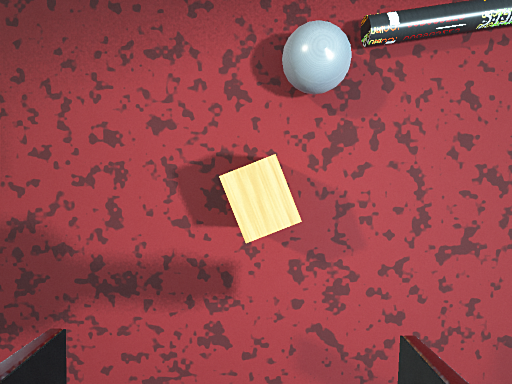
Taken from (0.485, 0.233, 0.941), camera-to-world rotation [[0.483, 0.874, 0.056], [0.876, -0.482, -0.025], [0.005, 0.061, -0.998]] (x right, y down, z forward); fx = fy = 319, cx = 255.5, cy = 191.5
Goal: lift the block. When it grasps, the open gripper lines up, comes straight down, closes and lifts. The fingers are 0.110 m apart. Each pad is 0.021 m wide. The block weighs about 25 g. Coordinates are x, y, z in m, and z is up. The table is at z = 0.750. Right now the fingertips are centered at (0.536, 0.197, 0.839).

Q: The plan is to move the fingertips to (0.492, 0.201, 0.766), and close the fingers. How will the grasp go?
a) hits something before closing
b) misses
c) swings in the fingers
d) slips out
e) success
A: e

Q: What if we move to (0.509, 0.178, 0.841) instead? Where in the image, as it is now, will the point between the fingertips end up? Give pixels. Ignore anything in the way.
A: (140, 320)

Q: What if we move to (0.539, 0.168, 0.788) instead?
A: (191, 331)

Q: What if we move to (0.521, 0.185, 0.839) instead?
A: (181, 339)

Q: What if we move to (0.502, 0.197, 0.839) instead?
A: (181, 272)

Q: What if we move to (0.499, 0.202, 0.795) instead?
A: (209, 231)

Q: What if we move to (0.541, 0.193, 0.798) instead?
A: (236, 321)

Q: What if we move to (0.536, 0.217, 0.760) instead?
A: (273, 264)
